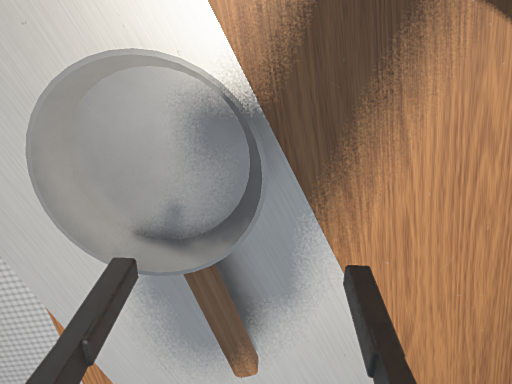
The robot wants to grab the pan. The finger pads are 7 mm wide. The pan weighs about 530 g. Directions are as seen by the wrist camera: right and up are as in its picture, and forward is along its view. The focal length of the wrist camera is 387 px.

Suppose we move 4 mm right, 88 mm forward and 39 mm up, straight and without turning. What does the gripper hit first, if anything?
Nothing

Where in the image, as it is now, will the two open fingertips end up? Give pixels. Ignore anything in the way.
[186, 178] and [317, 181]

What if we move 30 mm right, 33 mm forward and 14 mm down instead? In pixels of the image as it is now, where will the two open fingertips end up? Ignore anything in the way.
[222, 283] and [392, 289]

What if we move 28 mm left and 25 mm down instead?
[66, 330] and [271, 338]

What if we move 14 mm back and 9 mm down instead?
[125, 302] and [352, 310]

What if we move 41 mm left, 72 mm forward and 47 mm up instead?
[104, 163] and [243, 167]
